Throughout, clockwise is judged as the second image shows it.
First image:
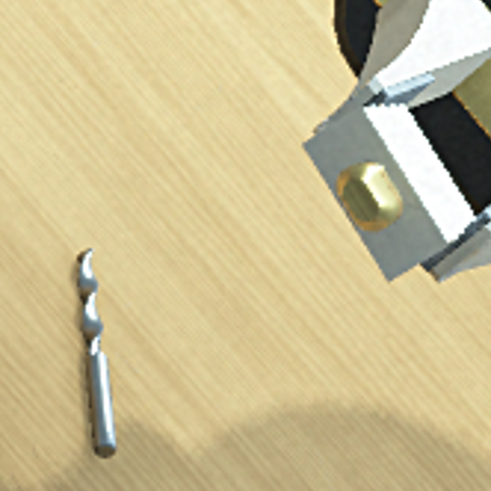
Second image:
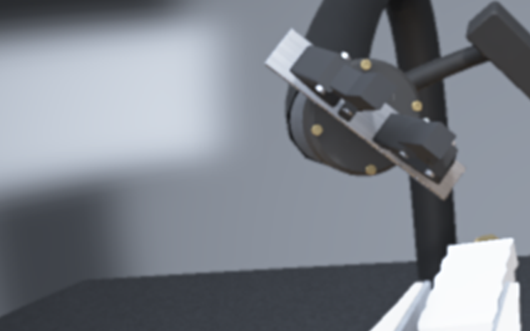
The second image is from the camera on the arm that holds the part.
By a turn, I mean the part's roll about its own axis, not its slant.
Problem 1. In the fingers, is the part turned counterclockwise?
yes
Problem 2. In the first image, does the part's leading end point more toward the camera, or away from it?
toward
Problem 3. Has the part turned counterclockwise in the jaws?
yes
